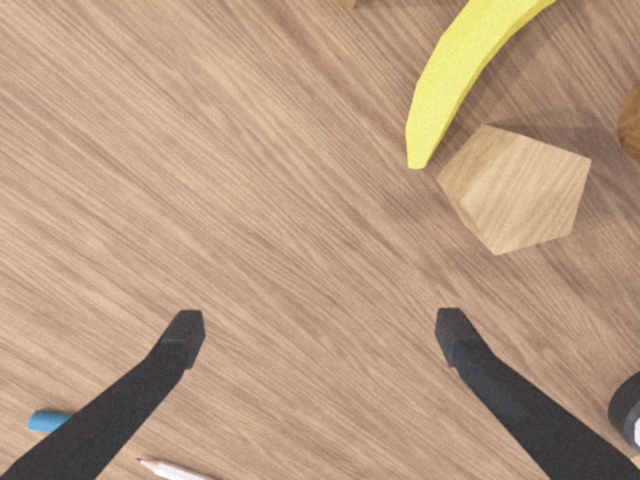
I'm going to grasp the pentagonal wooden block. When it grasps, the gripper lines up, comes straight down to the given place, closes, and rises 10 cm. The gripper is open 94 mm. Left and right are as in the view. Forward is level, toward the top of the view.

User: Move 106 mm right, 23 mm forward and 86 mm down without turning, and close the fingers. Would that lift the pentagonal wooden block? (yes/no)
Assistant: yes
